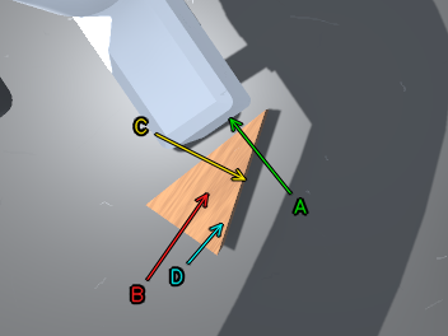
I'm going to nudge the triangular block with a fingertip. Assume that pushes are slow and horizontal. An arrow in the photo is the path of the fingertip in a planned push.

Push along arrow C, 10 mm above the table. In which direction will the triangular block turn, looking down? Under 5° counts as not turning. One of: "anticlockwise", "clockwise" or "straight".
clockwise

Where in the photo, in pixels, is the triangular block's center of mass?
(213, 186)
